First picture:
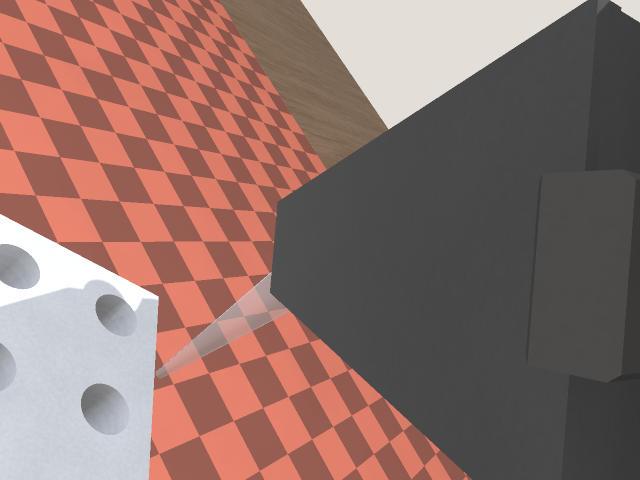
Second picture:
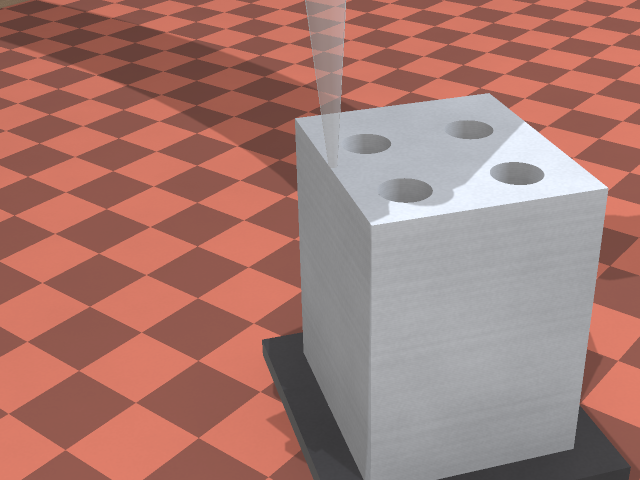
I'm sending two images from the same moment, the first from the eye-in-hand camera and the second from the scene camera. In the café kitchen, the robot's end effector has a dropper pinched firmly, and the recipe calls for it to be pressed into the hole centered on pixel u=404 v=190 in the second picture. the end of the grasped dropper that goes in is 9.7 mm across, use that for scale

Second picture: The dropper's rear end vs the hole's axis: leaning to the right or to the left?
Left

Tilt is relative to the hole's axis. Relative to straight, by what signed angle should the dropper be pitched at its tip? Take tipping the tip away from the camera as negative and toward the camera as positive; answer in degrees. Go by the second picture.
-2.9°

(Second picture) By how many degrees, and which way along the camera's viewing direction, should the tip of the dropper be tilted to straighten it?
2.9° away from the camera

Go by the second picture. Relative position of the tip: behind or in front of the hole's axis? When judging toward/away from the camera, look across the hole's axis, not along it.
Behind
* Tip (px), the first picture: (159, 374)
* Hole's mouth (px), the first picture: (116, 315)
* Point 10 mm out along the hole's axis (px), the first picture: (142, 292)
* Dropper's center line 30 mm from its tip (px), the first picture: (247, 314)
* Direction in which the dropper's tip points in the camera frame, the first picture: [-0.75, 0.52, 0.41]
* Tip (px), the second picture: (333, 166)
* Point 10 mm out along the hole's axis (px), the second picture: (405, 146)
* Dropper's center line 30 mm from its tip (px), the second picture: (327, 31)
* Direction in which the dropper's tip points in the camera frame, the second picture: [0.05, 0.90, 0.44]
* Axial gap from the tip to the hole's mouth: 1.6 mm
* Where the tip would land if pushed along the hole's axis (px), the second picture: (333, 172)
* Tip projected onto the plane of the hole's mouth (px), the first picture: (154, 377)

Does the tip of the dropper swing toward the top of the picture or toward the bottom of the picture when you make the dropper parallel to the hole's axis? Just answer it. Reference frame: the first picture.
Down

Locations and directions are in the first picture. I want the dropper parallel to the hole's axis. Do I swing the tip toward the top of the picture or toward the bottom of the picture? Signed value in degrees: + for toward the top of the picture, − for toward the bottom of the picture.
-2.3
